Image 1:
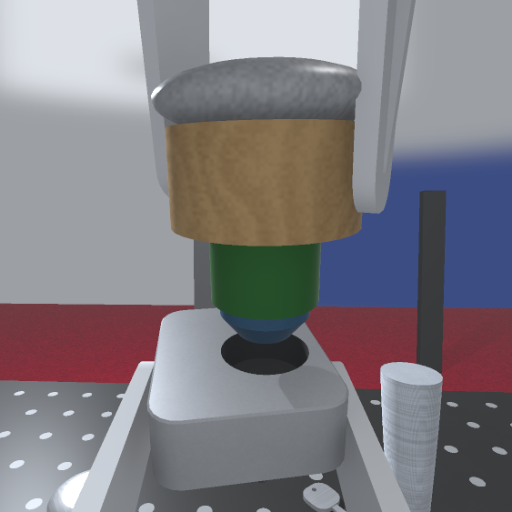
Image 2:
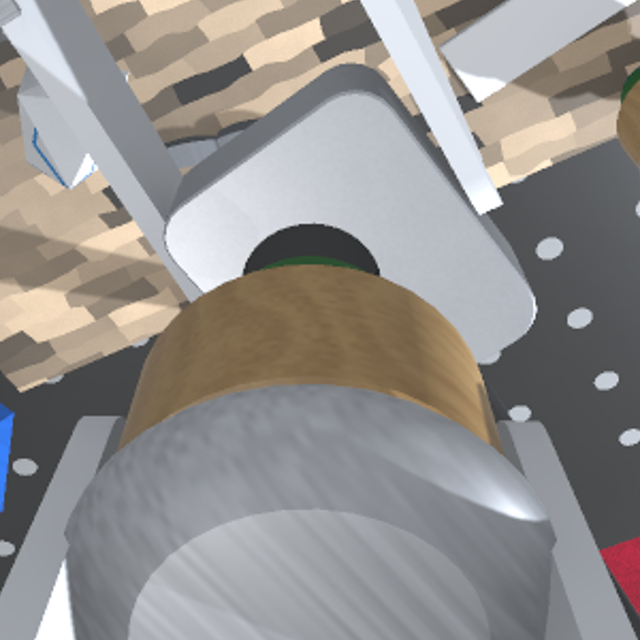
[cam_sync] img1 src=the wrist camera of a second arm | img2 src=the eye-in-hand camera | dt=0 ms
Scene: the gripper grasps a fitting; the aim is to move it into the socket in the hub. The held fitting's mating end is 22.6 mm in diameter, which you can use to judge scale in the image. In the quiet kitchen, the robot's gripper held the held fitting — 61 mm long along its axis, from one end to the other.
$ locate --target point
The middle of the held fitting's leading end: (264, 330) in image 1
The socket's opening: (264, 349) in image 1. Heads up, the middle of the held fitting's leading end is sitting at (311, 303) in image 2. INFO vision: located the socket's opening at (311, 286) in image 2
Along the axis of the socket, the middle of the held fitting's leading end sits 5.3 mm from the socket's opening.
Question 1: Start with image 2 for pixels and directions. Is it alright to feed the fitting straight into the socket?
Yes. It's lined up and straight, so slide it straight in.

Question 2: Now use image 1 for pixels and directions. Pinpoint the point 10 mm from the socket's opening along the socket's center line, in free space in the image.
(264, 313)

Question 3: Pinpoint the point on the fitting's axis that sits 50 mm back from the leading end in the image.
(264, 128)

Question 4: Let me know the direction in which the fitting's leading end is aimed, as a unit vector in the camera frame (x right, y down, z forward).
[0.01, 0.97, 0.23]

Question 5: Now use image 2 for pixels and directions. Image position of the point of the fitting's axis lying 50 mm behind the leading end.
(309, 555)

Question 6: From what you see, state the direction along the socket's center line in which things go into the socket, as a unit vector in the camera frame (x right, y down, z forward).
[0.02, -0.36, 0.93]

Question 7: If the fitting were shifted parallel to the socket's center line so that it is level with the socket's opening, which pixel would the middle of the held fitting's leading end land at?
(311, 286)

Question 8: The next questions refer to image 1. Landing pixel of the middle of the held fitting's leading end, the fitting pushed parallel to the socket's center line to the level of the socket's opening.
(264, 349)
